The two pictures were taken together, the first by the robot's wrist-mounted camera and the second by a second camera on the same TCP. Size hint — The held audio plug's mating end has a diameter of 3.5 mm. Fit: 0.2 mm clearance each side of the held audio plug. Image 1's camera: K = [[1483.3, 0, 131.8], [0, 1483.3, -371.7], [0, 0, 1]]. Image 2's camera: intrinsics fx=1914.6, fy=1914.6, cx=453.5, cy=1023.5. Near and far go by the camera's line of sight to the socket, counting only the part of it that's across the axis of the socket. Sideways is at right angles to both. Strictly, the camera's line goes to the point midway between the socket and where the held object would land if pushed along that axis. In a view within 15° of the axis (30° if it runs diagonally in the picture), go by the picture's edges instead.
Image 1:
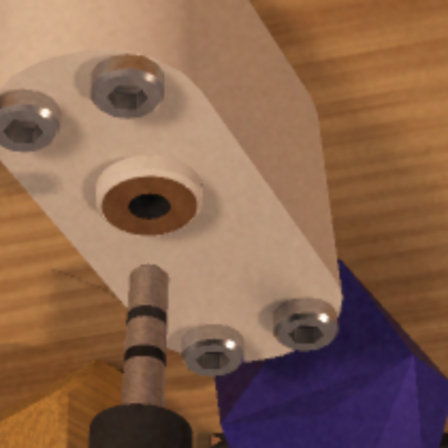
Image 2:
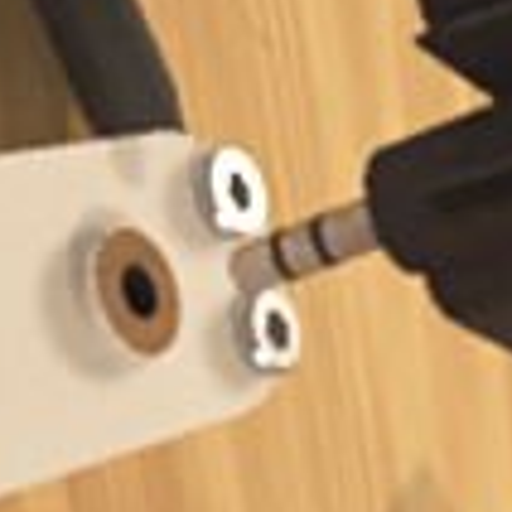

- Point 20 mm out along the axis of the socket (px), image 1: [153, 420]
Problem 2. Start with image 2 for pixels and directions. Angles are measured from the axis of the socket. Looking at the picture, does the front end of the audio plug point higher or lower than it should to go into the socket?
lower
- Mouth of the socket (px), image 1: [149, 206]
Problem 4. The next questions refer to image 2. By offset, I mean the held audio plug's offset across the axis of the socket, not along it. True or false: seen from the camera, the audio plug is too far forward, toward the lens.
False
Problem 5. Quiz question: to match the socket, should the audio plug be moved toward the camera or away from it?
Toward it
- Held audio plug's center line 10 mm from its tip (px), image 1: [143, 383]
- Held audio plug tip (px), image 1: [149, 272]
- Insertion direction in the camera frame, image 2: [-0.83, 0.01, 0.55]
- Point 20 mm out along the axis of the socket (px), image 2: [362, 225]
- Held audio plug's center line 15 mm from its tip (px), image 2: [412, 207]
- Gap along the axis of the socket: 8 mm
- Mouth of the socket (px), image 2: [139, 292]
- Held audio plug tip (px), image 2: [239, 273]
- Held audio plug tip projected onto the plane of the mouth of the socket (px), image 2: [156, 298]
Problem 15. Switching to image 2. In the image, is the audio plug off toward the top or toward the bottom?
Bottom
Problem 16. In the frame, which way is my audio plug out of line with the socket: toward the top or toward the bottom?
bottom
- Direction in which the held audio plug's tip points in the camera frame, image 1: [0.06, -0.55, 0.83]
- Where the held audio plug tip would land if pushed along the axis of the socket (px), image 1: [148, 194]
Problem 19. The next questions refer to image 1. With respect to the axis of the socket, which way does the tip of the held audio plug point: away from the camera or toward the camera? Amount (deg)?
0°
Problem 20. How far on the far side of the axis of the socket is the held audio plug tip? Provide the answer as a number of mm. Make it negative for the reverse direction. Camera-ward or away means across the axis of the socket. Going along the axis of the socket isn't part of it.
-2
